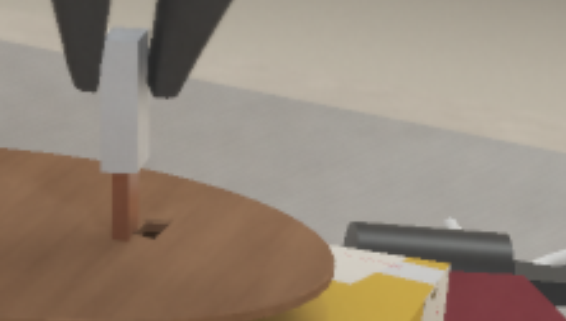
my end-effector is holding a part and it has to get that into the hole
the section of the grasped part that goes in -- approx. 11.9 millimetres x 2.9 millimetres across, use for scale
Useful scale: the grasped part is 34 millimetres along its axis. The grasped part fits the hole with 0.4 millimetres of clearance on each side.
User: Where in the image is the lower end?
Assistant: (124, 233)
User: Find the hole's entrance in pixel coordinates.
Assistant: (150, 227)
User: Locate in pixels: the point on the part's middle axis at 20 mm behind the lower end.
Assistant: (124, 116)
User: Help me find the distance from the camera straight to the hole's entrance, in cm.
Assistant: 65.1 cm
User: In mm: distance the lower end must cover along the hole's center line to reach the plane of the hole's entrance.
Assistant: 0.3 mm
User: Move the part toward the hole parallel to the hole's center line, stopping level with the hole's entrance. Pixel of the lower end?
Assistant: (124, 235)
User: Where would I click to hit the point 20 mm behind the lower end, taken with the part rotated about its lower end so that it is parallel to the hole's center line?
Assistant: (136, 118)
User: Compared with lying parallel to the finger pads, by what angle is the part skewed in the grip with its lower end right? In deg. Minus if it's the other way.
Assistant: 6.6
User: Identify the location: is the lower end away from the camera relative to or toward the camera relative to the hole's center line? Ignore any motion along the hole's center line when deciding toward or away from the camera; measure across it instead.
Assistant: Toward
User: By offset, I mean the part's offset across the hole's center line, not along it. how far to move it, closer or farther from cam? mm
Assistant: farther, 7.4 mm
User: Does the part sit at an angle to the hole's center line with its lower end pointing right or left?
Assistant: Right
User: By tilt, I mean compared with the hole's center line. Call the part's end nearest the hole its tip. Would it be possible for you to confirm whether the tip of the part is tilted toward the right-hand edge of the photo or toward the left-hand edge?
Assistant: It is tilted toward the right-hand edge.
